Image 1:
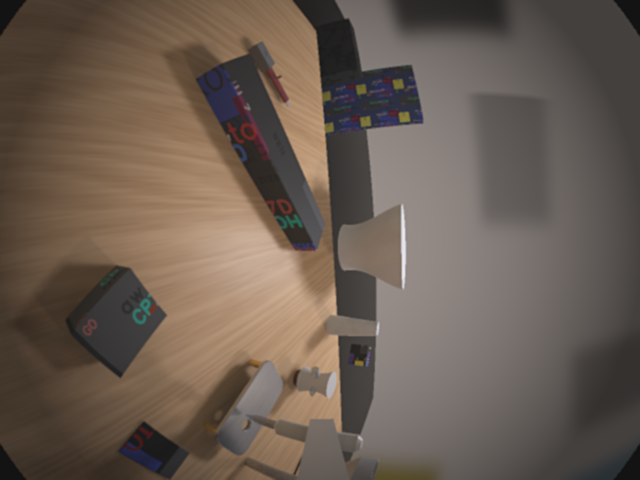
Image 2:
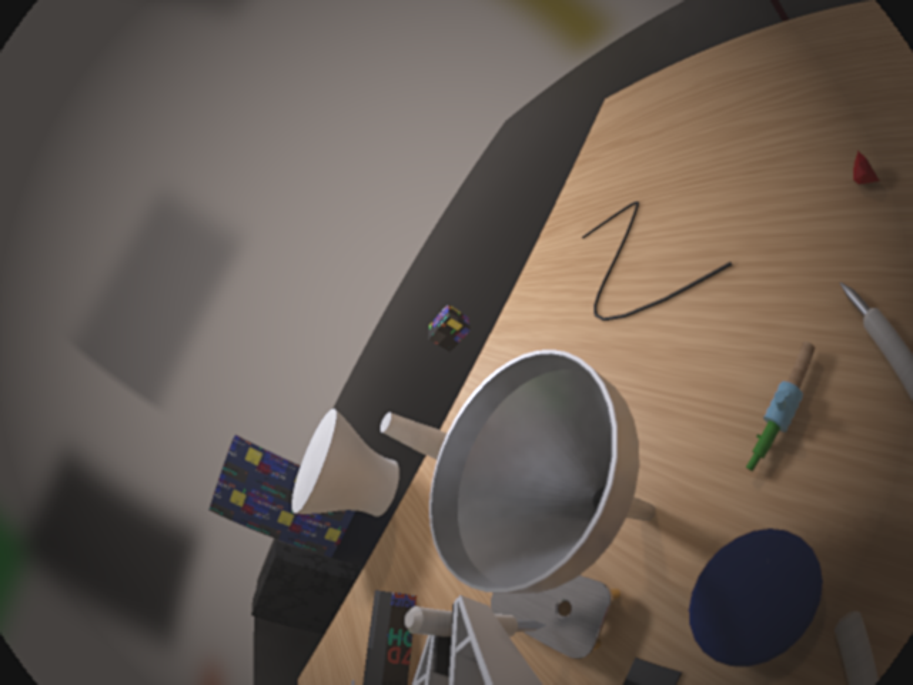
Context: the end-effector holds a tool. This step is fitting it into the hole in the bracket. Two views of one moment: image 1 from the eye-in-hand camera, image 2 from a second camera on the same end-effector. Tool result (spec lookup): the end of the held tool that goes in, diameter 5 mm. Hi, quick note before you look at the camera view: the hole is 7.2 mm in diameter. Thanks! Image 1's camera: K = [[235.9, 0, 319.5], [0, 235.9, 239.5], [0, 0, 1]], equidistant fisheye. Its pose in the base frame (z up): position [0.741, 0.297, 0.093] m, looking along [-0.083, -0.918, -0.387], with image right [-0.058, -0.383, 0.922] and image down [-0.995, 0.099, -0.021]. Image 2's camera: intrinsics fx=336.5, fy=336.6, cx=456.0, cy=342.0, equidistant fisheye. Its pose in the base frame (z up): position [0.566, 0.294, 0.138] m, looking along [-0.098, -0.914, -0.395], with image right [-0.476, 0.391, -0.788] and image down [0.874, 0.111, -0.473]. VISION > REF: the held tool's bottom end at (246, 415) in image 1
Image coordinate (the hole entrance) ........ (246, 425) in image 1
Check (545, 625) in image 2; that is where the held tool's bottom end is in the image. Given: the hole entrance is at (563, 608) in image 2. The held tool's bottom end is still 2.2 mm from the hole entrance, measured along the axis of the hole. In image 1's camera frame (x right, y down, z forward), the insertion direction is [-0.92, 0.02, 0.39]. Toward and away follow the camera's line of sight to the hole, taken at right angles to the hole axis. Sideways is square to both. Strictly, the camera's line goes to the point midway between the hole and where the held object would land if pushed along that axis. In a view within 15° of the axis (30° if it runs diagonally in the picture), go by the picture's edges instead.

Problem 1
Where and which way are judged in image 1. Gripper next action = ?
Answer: Tilt the tool's rear end 2.7° toward the bottom of the picture, pivoting on its leading end. Move the tool 6 mm toward the bottom of the picture and 8 mm away from the viewer. Then slide it straight in.
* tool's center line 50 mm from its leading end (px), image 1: (334, 440)
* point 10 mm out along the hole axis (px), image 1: (260, 431)
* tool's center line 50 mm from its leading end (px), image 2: (443, 623)
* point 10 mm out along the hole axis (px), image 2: (548, 610)
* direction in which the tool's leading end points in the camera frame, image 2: [0.81, 0.48, 0.34]
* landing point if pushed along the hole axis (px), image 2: (548, 624)
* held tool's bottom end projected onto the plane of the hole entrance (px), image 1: (243, 413)
